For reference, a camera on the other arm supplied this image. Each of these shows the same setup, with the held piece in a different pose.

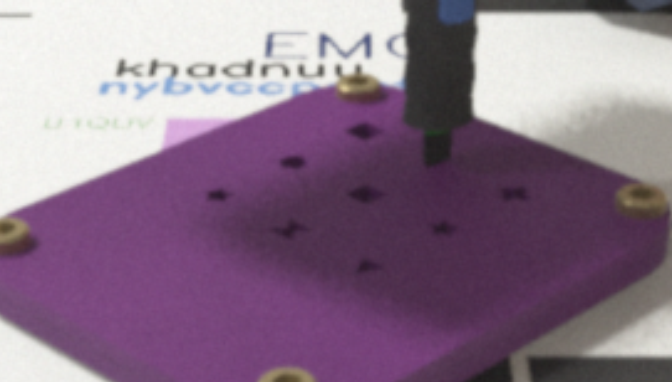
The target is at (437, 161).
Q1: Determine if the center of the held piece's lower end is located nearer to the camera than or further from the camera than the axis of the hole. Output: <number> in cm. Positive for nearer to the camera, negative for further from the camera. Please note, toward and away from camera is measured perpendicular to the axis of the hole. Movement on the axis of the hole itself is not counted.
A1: 0.00
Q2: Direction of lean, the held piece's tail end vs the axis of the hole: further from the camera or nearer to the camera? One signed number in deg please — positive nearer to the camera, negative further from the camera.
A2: +1
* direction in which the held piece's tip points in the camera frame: [0.00, 0.77, 0.63]

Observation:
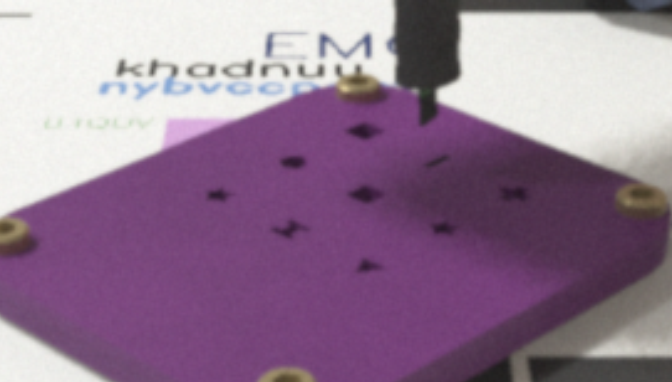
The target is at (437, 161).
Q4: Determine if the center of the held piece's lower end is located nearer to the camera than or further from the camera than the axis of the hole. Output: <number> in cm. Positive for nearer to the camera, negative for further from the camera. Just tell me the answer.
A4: +0.35
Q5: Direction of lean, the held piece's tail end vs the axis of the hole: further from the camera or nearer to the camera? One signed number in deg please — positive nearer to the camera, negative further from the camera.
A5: 0
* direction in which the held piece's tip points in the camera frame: [0.04, 0.78, 0.62]

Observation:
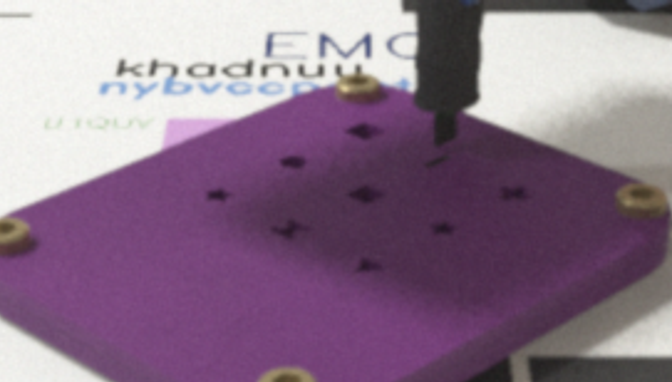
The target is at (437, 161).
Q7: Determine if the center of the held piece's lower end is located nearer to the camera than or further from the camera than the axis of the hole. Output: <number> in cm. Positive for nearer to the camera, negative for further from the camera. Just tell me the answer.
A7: -0.37
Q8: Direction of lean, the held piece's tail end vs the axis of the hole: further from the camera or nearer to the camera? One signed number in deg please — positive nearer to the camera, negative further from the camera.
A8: 0
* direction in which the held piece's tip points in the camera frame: [0.00, 0.78, 0.63]

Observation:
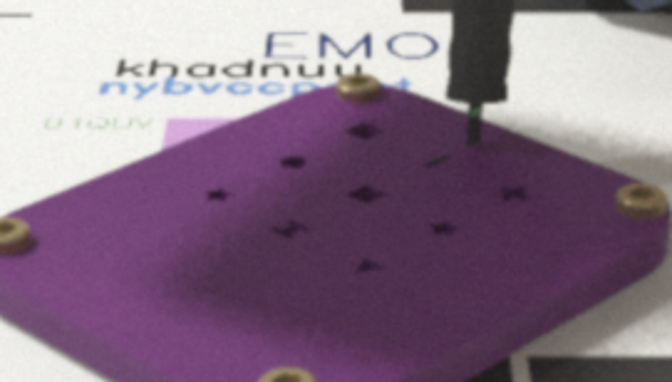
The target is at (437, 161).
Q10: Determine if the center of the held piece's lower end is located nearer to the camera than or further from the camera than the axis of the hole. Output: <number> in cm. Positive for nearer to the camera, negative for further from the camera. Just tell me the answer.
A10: -0.38
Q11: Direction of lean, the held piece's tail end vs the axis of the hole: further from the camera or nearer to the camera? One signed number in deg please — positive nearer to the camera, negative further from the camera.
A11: -14
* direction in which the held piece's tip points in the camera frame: [-0.05, 0.90, 0.43]

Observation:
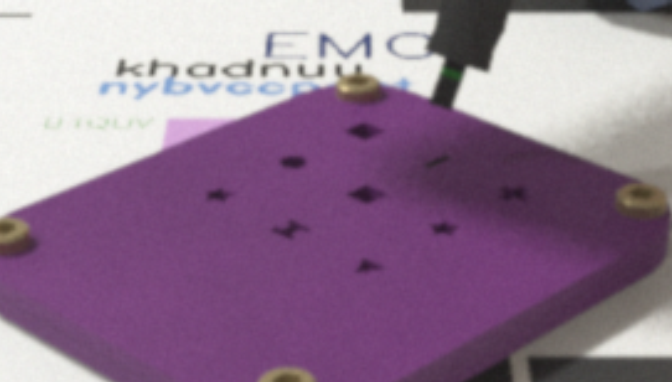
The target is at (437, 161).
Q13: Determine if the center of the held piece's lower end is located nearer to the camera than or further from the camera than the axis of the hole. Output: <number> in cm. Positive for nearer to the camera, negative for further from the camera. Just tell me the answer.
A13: +0.01
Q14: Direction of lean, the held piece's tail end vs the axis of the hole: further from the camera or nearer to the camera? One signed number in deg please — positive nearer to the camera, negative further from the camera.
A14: -20
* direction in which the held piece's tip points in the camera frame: [-0.34, 0.88, 0.32]
